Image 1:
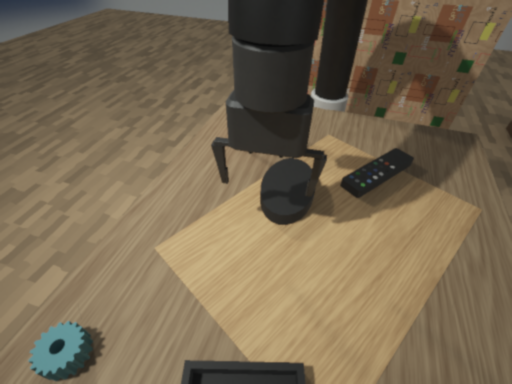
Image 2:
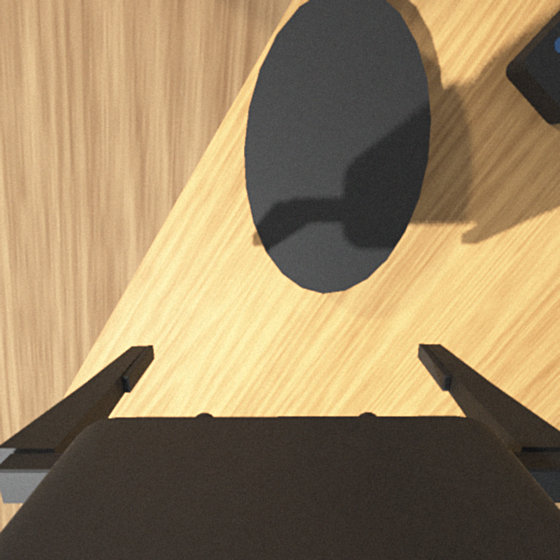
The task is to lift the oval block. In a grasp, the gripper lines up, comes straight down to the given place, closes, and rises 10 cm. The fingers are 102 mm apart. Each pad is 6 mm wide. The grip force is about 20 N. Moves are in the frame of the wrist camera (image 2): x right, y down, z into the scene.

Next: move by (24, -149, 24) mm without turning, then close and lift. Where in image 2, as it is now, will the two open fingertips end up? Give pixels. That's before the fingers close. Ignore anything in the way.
(224, 13) and (451, 9)

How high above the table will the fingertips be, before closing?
15 mm

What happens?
A finger catches its edge, and pushes it aside.
